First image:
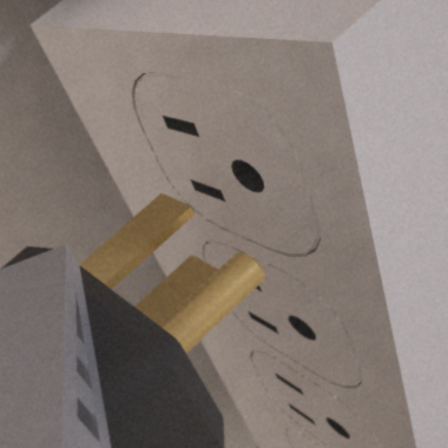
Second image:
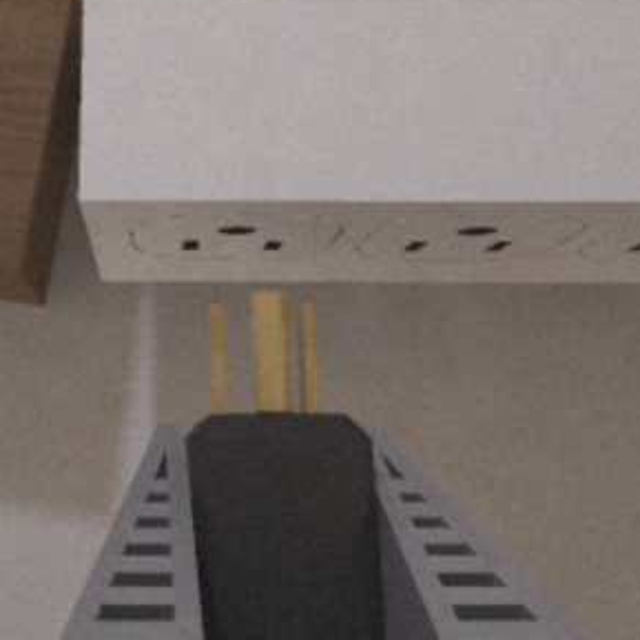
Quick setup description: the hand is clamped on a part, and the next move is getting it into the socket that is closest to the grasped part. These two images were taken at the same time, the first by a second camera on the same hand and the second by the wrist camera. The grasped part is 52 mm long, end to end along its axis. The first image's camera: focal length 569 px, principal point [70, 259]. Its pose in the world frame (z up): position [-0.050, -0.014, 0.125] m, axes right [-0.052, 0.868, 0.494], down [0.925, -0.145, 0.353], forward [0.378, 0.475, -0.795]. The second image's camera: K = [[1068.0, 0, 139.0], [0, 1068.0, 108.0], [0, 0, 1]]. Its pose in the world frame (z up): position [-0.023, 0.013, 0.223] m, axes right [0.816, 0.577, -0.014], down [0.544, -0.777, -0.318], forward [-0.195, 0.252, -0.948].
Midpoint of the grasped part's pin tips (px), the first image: [219, 247]
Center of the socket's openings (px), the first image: [217, 166]
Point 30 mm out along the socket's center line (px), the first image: [65, 302]
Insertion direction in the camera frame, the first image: [0.74, -0.65, 0.17]
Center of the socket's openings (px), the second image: [234, 238]
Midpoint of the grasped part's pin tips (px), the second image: [263, 297]
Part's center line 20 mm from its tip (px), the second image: [269, 448]
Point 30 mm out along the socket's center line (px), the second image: [238, 448]
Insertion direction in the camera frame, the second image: [0.01, -0.95, 0.32]
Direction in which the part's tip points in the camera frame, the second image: [0.00, -0.95, 0.31]
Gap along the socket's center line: 10 mm
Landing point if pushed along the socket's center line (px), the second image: [261, 225]
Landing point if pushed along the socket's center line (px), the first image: [271, 199]

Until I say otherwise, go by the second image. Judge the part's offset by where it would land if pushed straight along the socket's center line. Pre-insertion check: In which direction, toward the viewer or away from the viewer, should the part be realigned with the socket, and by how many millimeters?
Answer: Away from the viewer, 9 mm

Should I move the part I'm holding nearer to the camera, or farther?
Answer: I should move it farther.

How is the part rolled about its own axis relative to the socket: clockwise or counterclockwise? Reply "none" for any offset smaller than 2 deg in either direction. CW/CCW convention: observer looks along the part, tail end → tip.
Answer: none

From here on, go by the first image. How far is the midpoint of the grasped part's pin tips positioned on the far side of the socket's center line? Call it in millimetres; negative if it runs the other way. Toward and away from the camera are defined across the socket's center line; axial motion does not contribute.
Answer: -5

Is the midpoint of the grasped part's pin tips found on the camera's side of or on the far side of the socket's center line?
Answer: Camera's side
